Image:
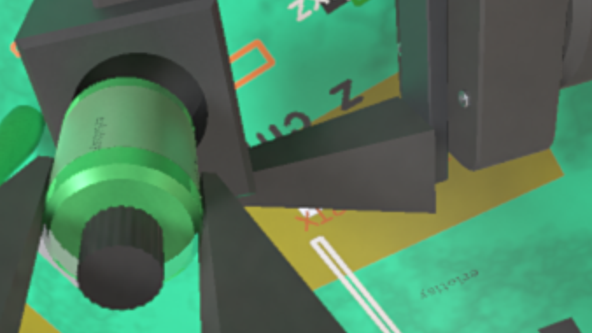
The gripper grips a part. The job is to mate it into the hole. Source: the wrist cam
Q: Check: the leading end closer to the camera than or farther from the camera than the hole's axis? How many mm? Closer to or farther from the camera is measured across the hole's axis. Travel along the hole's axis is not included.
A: farther, 1.9 mm

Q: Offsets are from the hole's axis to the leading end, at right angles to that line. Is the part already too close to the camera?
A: No

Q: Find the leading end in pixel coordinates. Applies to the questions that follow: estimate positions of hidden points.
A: [128, 133]

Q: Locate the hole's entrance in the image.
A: [140, 116]

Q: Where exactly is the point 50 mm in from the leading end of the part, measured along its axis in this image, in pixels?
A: [121, 266]

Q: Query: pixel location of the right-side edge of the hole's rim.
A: [207, 122]

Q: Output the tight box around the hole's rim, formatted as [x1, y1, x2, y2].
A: [71, 52, 207, 173]

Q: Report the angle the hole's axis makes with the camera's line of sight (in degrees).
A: 28°

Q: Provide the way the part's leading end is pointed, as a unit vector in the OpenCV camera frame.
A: [-0.07, -0.56, 0.83]

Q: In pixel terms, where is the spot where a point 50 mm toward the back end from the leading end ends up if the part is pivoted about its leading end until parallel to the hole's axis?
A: [117, 264]

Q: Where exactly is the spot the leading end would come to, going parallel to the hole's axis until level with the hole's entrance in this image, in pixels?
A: [129, 122]

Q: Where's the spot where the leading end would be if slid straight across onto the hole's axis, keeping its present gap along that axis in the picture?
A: [139, 127]
